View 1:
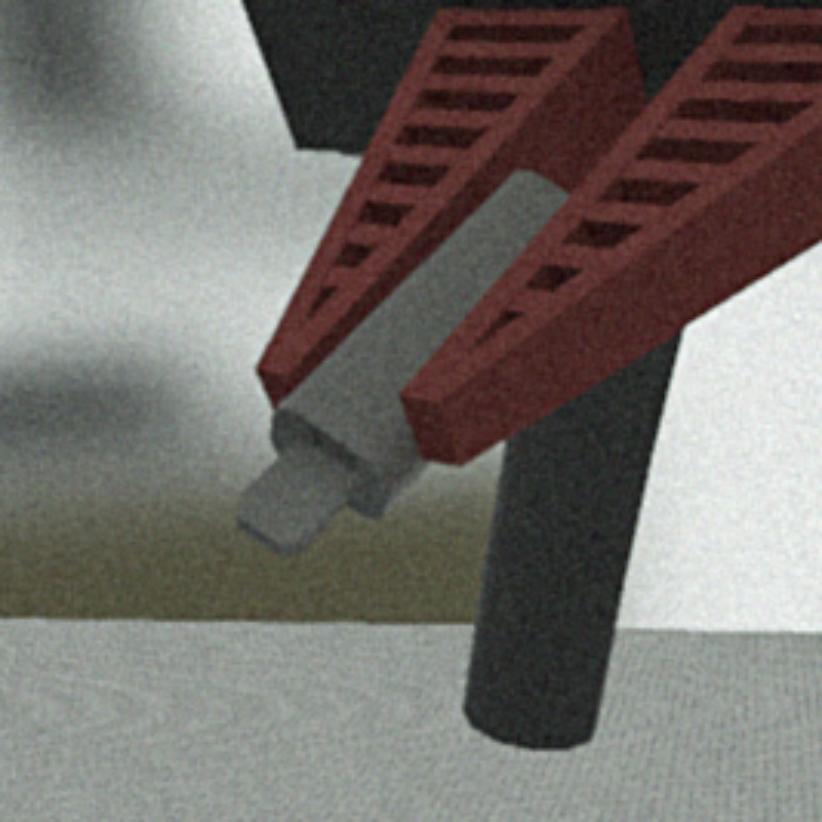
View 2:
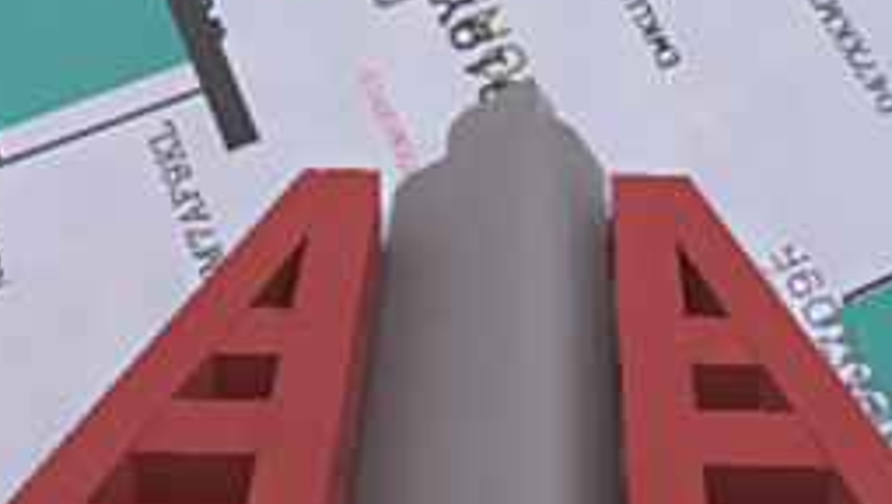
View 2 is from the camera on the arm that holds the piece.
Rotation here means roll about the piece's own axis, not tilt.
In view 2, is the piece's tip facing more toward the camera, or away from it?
away
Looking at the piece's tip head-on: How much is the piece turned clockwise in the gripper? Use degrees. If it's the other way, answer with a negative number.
32
